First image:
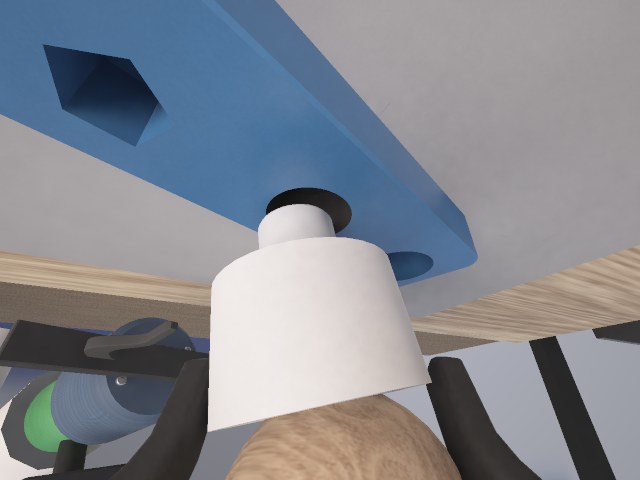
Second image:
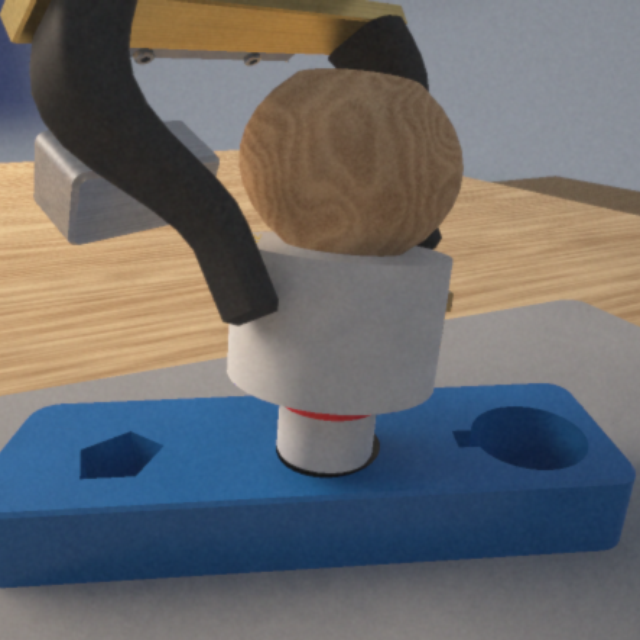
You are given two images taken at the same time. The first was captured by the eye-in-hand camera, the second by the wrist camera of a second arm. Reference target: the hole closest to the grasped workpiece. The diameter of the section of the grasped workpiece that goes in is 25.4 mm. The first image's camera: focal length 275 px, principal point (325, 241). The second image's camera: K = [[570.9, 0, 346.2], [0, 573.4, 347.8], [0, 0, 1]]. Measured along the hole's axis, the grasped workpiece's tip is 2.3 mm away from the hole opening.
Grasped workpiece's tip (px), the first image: (295, 226)
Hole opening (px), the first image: (309, 216)
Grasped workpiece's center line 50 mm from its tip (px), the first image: (321, 387)
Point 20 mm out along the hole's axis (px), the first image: (307, 269)
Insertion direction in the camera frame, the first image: [-0.01, -0.86, 0.51]
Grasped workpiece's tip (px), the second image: (324, 450)
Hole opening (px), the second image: (328, 445)
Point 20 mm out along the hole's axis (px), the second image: (326, 381)
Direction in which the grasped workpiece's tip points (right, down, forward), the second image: [-0.10, 0.95, 0.29]
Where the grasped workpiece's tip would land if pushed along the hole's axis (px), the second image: (324, 457)
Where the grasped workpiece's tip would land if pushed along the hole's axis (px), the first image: (295, 221)
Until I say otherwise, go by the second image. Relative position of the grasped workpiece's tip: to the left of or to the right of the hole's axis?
Left
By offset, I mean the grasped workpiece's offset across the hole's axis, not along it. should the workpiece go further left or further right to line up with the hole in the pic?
further right
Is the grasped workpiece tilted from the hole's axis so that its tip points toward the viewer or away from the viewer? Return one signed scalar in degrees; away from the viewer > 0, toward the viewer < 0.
-8
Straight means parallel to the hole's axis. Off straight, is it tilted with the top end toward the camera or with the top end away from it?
Top away
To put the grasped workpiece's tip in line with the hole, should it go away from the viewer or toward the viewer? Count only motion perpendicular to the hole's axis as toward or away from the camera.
Away
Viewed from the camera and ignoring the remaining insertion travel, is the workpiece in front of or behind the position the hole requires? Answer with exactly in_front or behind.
in_front
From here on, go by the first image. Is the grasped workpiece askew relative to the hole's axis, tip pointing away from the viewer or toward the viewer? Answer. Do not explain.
Away
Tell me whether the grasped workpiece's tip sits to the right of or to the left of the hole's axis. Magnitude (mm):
Left, 5 mm
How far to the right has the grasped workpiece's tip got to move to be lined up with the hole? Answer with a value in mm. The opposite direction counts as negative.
5
